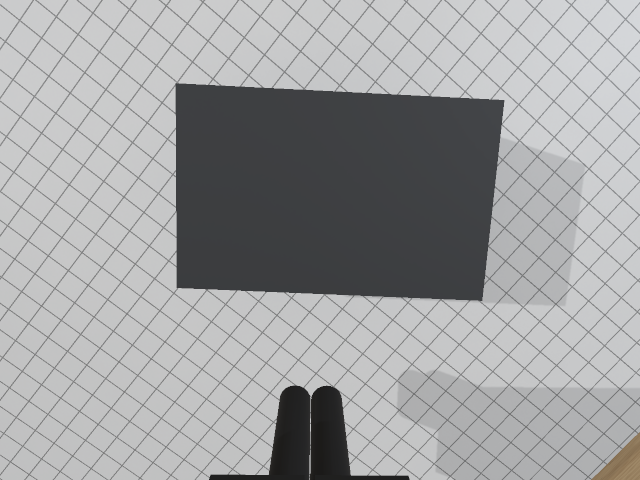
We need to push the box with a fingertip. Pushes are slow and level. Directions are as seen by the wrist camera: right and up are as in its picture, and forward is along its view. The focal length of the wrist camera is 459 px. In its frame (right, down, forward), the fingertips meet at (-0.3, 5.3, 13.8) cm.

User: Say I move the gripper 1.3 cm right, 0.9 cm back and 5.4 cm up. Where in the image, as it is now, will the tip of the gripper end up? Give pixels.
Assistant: (357, 234)

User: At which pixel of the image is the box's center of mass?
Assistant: (331, 190)

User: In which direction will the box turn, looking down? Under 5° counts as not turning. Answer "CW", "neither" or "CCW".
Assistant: CCW
